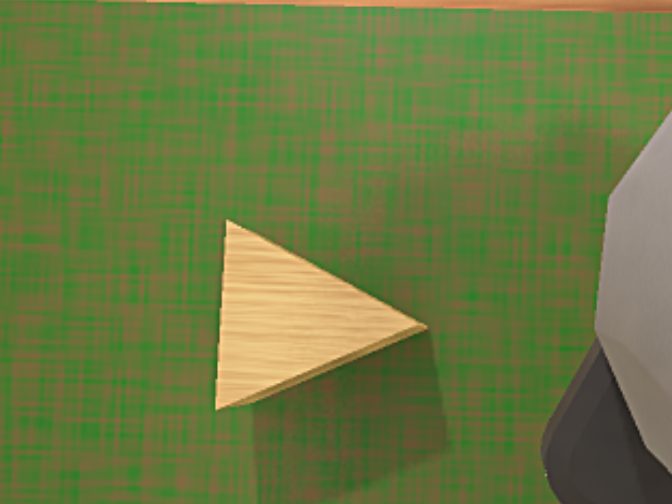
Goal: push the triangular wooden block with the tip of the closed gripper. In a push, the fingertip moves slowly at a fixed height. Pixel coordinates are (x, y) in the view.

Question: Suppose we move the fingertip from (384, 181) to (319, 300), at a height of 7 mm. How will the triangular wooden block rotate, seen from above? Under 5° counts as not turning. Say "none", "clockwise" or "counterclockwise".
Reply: none

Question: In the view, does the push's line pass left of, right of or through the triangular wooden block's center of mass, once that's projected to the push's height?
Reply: Through it
